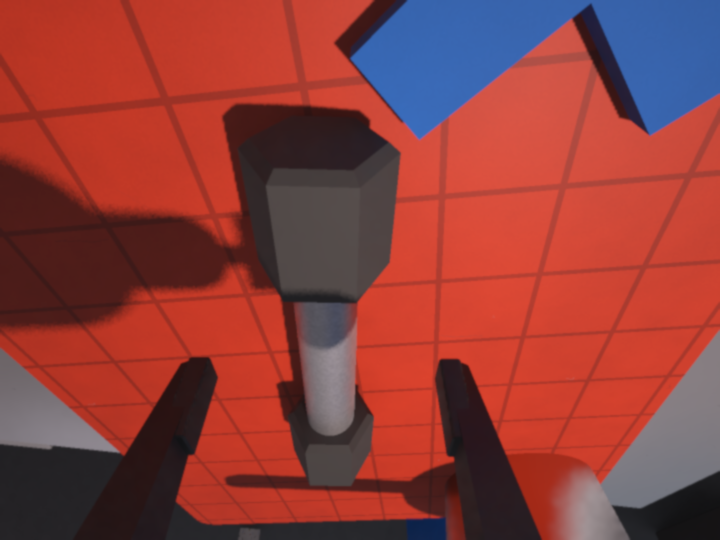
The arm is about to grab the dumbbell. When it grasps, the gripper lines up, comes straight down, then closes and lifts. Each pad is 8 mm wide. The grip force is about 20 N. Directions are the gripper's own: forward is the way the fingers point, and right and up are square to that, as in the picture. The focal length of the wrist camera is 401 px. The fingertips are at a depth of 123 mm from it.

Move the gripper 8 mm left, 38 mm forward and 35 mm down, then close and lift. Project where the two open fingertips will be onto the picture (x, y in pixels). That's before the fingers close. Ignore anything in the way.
(238, 339) and (394, 340)

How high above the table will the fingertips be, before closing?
14 mm

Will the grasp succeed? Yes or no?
Yes
